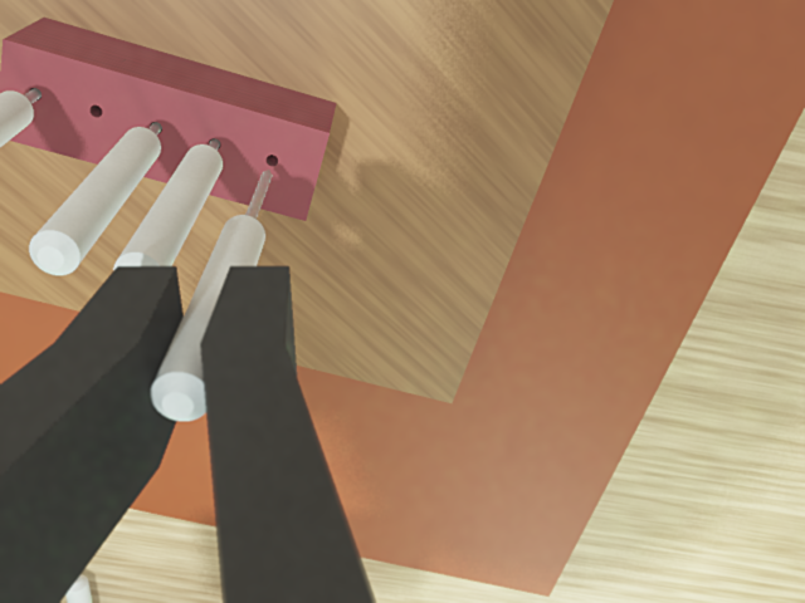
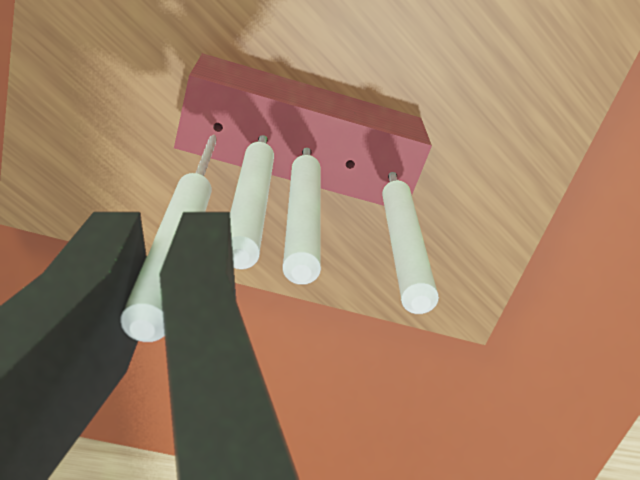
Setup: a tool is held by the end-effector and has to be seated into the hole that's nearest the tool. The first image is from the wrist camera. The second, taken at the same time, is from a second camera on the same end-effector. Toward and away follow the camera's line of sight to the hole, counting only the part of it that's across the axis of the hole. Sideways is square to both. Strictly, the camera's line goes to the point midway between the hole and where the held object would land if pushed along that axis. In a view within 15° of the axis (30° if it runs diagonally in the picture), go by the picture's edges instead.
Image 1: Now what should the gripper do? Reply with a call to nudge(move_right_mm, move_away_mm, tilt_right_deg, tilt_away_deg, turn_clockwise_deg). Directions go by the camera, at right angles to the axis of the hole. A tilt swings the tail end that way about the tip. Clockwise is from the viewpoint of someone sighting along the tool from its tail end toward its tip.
nudge(-0.1, 0.1, 0, 0, 0)
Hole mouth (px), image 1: (272, 160)
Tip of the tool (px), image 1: (269, 170)
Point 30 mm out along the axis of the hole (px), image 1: (253, 208)
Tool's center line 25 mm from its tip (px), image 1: (253, 211)
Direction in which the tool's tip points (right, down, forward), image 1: [0.00, -0.48, 0.88]
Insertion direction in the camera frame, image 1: [0.00, -0.48, 0.88]
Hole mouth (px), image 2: (217, 127)
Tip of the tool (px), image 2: (214, 135)
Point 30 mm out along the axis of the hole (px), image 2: (203, 166)
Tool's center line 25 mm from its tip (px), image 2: (201, 169)
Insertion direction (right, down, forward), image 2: [0.00, -0.49, 0.87]
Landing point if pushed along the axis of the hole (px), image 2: (217, 127)
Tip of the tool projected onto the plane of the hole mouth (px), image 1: (272, 160)
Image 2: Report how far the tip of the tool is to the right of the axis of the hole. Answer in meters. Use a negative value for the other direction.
-0.0001
